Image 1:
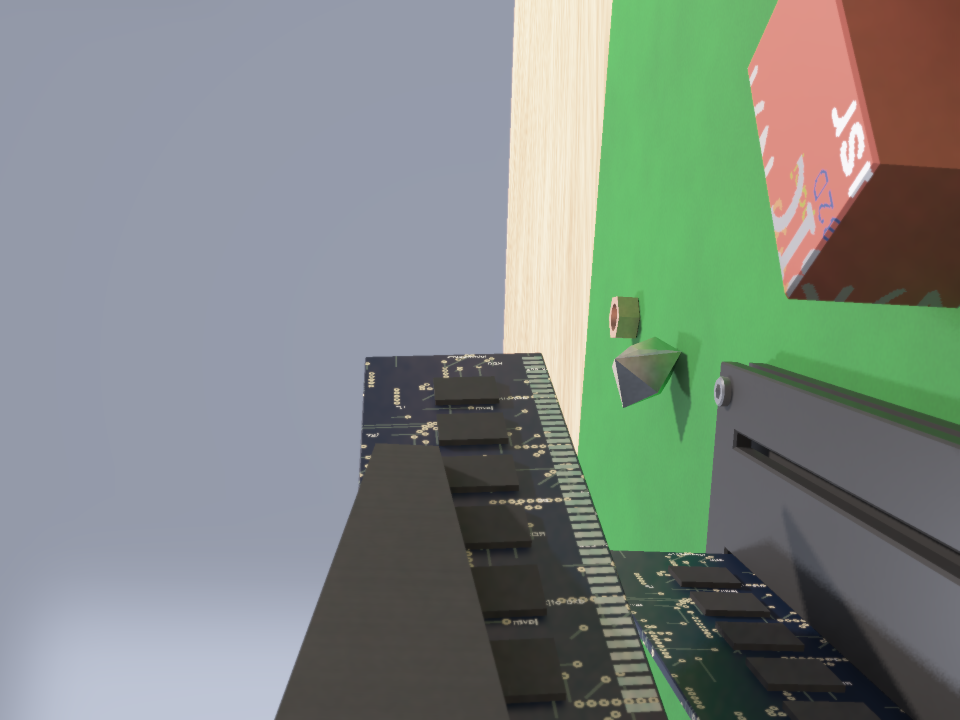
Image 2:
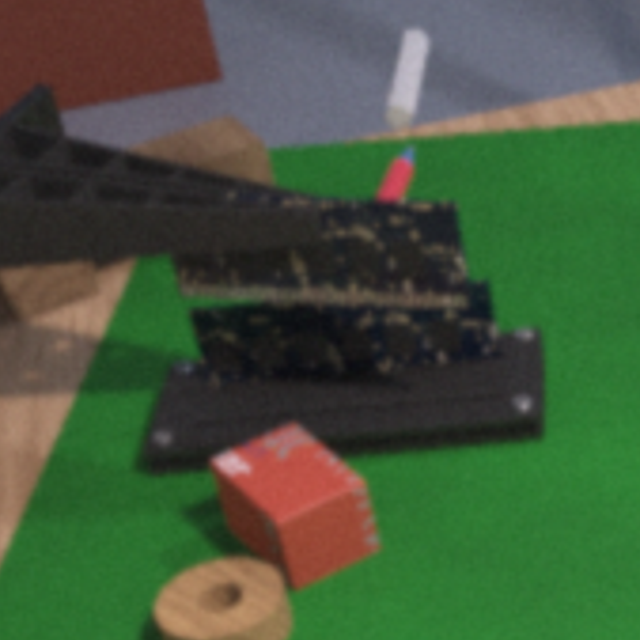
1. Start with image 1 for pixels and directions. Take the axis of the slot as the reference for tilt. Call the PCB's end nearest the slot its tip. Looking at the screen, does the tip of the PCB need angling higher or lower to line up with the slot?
Lower

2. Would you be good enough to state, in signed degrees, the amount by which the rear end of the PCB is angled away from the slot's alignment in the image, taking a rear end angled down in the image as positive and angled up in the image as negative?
+4°

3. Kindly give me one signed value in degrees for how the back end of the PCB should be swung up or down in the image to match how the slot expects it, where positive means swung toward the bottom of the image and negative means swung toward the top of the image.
-4°
